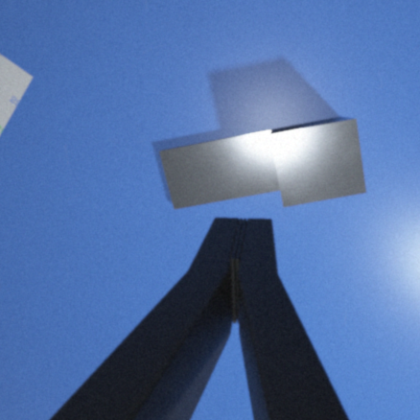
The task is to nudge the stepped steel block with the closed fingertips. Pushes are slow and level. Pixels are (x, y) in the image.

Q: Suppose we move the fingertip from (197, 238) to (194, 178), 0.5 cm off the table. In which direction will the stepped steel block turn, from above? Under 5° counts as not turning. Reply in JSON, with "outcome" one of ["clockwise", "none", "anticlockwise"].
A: {"outcome": "clockwise"}
